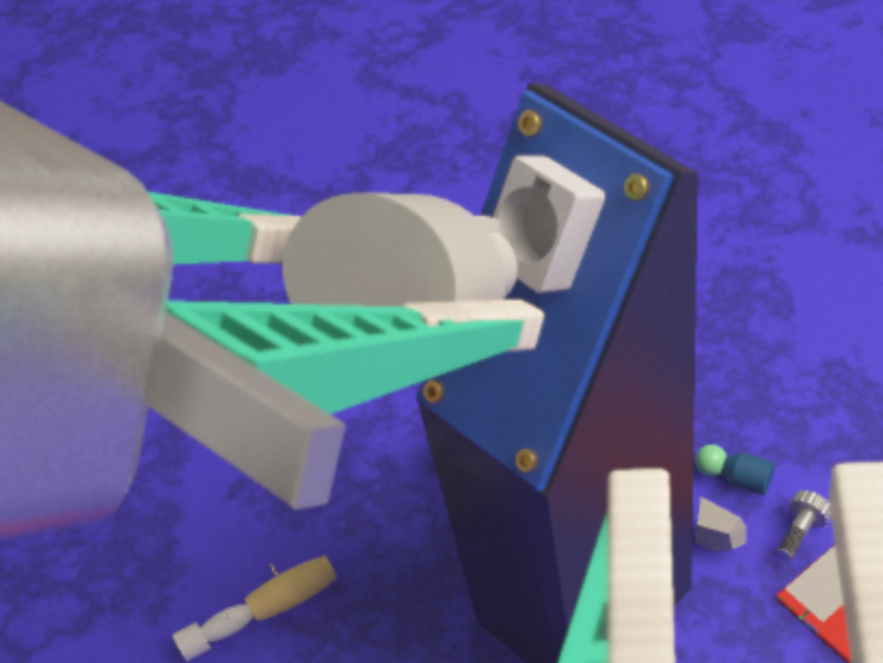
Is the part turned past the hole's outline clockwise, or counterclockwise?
counterclockwise

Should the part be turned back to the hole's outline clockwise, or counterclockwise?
clockwise

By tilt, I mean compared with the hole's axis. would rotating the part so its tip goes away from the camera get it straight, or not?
no

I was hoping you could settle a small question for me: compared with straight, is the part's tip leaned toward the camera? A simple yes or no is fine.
No

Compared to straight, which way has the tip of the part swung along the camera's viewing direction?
Away from the camera

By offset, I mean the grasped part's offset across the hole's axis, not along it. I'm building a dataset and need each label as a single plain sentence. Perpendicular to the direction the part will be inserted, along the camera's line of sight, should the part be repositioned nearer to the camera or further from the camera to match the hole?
It should be repositioned nearer to the camera.

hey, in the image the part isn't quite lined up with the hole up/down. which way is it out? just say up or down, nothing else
down

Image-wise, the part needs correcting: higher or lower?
Higher

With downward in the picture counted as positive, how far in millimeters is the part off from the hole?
+8 mm
